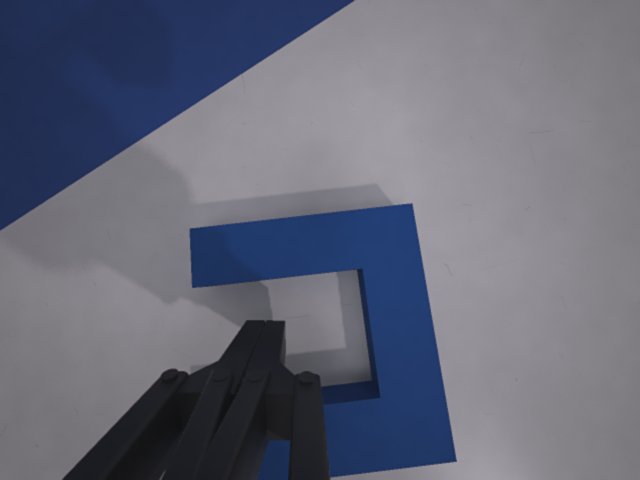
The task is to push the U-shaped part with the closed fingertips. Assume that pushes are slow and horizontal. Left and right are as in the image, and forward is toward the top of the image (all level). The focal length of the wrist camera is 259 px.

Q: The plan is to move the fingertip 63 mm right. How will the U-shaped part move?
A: It slides along with almost no turn.
